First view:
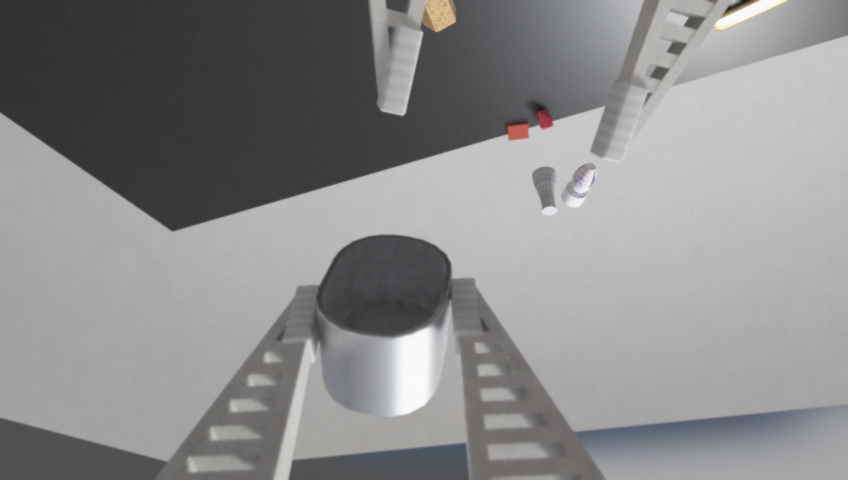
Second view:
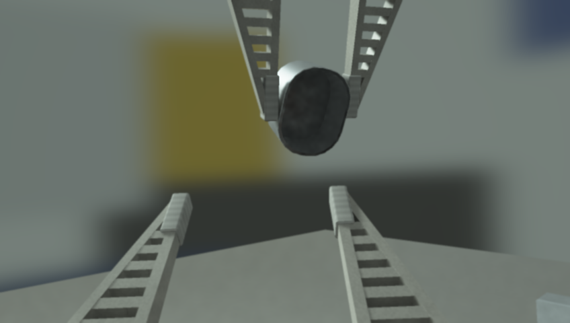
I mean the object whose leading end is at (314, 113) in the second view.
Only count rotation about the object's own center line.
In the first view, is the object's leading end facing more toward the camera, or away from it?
toward
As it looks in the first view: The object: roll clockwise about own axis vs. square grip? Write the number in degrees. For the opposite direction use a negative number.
10.7
